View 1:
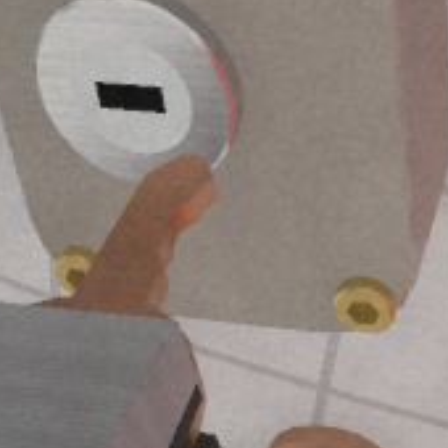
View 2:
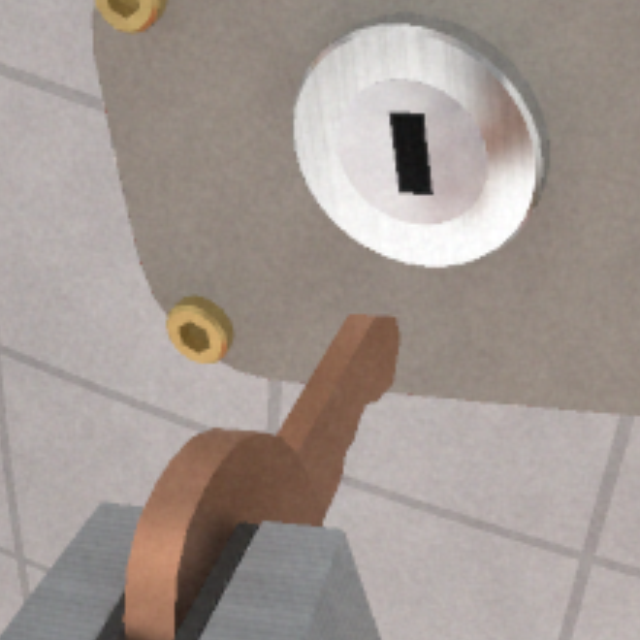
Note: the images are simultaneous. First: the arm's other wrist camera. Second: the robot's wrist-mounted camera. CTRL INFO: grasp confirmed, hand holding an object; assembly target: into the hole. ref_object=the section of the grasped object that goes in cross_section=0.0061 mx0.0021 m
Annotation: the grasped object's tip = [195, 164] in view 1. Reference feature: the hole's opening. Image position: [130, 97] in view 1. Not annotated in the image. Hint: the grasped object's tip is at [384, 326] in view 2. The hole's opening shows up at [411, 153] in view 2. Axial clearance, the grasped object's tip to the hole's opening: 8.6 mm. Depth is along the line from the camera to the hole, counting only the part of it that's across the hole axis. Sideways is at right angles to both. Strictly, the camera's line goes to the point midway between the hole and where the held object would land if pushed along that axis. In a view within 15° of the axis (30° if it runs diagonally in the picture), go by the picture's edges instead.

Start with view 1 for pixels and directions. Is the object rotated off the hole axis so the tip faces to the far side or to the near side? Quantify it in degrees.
Far side, 0.2°
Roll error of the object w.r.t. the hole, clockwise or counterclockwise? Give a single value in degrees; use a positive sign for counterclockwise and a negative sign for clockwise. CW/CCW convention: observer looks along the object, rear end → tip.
3.0
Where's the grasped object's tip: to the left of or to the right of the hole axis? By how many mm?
Right, 8 mm
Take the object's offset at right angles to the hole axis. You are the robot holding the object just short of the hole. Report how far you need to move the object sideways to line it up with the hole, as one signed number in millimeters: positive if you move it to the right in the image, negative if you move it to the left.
-8 mm
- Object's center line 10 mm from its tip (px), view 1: [151, 241]
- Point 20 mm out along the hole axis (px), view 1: [34, 236]
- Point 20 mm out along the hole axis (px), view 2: [307, 302]
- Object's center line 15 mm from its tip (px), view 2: [310, 459]
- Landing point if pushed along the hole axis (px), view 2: [421, 264]
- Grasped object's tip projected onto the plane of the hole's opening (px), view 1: [228, 108]
